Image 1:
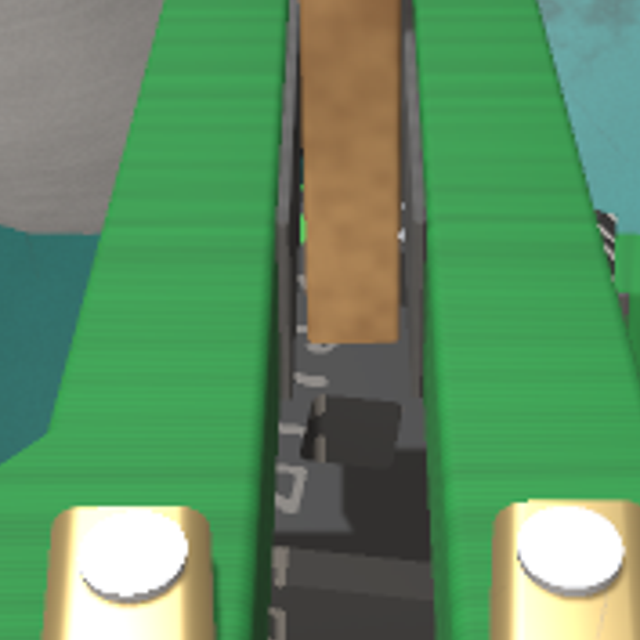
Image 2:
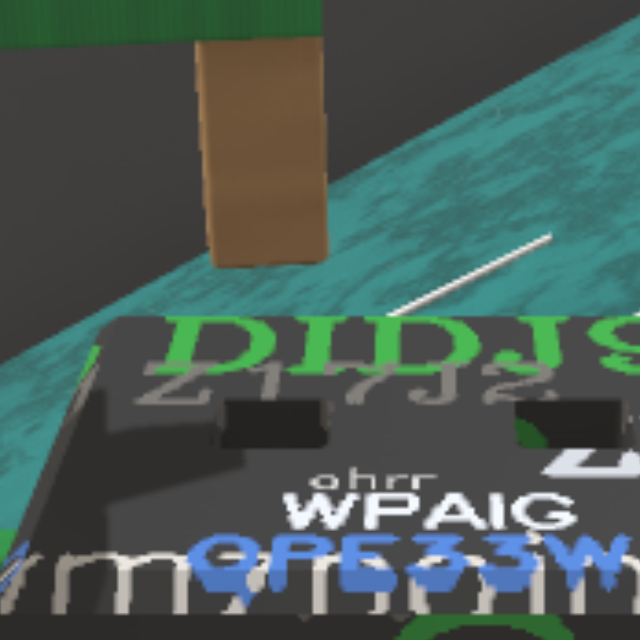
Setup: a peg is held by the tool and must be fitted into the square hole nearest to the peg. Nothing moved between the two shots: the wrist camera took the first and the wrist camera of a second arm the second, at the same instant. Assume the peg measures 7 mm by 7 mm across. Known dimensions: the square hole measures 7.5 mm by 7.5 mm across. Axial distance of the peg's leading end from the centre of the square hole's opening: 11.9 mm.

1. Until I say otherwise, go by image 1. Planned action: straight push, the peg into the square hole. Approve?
Not yet. Turn the peg 8.9 degrees clockwise, as seen from its back end. Then guide it straight in.
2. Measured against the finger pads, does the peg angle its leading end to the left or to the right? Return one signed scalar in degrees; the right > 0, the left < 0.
+0.4
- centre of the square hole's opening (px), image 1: x=352, y=430
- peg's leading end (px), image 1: x=353, y=314
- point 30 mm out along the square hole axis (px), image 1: x=350, y=120
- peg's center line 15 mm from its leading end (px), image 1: x=352, y=155
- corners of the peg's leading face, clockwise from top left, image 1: x=309, y=285, x=397, y=284, x=399, y=345, x=307, y=346
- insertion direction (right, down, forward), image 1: [-0.01, 0.89, 0.46]
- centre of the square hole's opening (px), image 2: x=272, y=423
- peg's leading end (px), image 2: x=266, y=248
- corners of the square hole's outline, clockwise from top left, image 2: x=219, y=398, x=333, y=398, x=327, y=448, x=207, y=448
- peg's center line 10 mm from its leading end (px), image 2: x=259, y=85
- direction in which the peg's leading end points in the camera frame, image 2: [0.01, 0.89, 0.46]
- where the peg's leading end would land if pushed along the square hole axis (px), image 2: x=274, y=424
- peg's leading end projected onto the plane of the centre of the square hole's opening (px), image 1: x=354, y=429
